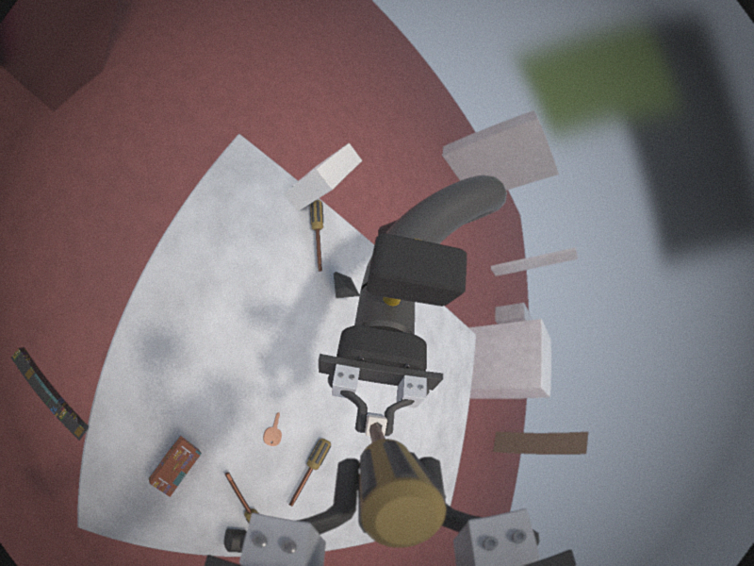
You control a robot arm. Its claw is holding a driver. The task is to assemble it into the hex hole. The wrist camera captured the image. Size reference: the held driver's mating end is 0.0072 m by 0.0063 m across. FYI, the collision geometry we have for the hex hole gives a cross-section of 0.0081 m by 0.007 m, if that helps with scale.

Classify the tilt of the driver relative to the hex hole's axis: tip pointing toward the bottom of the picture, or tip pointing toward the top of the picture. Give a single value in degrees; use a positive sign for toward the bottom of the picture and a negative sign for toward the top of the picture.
0
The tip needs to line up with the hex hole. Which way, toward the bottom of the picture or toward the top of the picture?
down
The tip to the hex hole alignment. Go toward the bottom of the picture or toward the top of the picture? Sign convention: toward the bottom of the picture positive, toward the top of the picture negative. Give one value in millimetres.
2.7
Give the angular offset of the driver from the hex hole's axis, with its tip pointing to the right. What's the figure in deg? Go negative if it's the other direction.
3
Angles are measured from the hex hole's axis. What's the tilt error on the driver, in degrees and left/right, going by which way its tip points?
3° right
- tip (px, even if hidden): x=374, y=428
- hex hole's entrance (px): x=376, y=427
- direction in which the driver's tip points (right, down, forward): [-0.07, 0.31, 0.95]
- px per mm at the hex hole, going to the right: 1.5
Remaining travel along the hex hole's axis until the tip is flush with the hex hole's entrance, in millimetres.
Unclear from nearly end-on: about 6 to 27 mm. A side view would help.
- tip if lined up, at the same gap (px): x=379, y=432
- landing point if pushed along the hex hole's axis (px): x=371, y=423
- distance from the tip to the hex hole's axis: 4.1 mm
